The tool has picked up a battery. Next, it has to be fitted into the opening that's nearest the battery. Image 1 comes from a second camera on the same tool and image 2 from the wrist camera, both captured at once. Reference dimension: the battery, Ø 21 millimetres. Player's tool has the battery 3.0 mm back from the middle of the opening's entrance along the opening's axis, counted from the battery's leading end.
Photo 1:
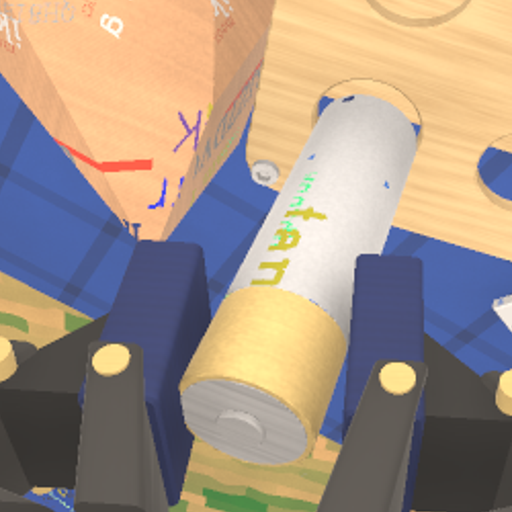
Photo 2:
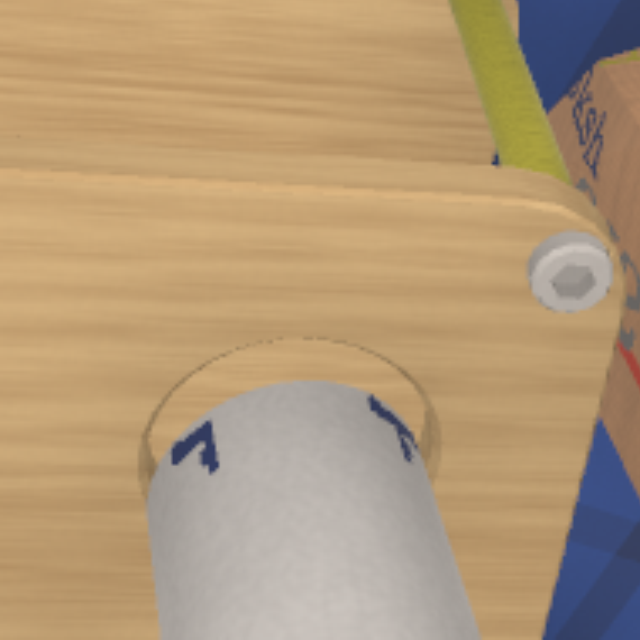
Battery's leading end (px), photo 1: (367,136)
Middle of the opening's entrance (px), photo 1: (366,127)
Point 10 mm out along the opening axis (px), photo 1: (359,156)
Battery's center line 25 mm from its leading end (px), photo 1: (333,215)
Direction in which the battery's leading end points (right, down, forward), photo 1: [0.25, -0.62, 0.75]
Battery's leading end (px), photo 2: (285,488)
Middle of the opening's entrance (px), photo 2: (291,459)
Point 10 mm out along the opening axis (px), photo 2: (300,564)
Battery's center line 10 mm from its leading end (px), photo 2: (308,595)
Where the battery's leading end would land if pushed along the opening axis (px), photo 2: (282,458)
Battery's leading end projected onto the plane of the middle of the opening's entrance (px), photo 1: (369,128)

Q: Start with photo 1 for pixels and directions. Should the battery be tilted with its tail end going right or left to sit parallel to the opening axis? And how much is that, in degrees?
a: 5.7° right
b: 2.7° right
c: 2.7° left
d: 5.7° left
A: a

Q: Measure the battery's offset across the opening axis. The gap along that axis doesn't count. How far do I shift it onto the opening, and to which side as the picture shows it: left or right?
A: 0.7 mm to the left

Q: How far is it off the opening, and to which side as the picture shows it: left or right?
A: 0.7 mm to the right

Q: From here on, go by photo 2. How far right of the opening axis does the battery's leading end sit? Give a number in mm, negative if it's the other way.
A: -0.6

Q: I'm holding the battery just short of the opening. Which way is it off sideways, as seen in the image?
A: Left.
